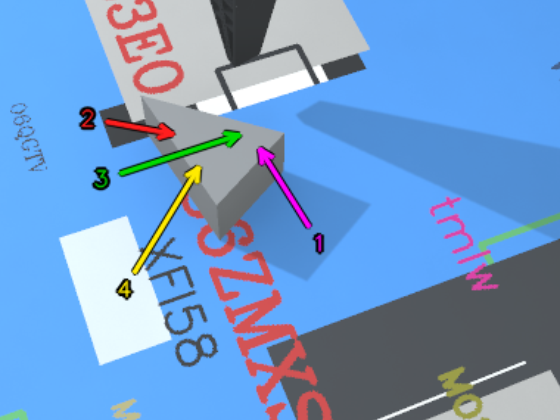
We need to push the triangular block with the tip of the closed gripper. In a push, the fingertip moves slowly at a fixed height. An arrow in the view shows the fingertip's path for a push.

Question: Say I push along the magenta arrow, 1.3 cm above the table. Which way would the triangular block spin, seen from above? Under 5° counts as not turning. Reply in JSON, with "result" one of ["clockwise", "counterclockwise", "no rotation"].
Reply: {"result": "counterclockwise"}
